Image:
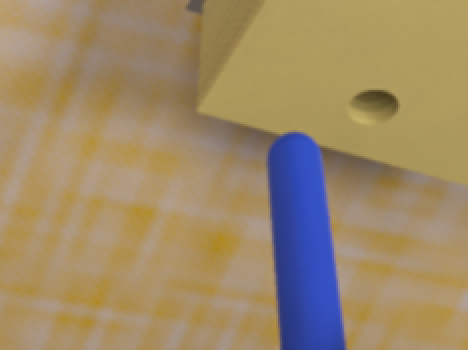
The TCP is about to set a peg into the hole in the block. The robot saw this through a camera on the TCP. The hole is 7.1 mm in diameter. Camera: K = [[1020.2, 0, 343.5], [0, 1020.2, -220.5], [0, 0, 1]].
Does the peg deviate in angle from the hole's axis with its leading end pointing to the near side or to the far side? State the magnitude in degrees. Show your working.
If it were straight, the peg would be seen about 51° from end-on
It's seen about 52° from end-on
Its tail end leans 52 - 51 = 1° to the far side, so its leading end points to the near side
Answer: Near side, 1 degree

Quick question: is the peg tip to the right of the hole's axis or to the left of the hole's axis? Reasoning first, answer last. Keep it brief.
Leading end at (292,138), hole at (373,107)
Gap along the axis ≈ 9.5 mm
Pushed straight in, it lands at (289,79)
Its miss has a component of 80.7 px left
Scale that way ≈ 7.41 px/mm
Offset = 80.7 / 7.41 = 10.9 mm
Answer: Left

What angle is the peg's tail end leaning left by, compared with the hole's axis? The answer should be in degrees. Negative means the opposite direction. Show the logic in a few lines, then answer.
Leading end at (292,138)
20 mm back along its center line: (307,290)
If it were straight, that would be at (297,290)
The difference has a component of 9.9 px right
At about 9.21 px/mm, that's 9.9 / 9.21 = 1.1 mm
Its tail end leans asin(1.1 / 20) = 3° that way, so its leading end points left
Answer: -3

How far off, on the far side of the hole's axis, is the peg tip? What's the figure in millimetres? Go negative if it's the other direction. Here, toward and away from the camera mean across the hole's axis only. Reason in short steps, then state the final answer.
Leading end at (292,138), hole at (373,107)
Gap along the axis ≈ 9.5 mm
Pushed straight in, it lands at (289,79)
Its miss has a component of 35.4 px to the near side
Scale that way ≈ 5.04 px/mm
Offset = 35.4 / 5.04 = 7.0 mm
Answer: -7.0

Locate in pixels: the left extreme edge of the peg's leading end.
(279,139)

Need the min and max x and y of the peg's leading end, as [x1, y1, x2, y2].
[279, 129, 304, 146]

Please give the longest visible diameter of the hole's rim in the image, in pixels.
51 px

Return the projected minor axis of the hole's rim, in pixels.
34 px

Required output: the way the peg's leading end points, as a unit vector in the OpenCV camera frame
[-0.13, -0.53, 0.84]
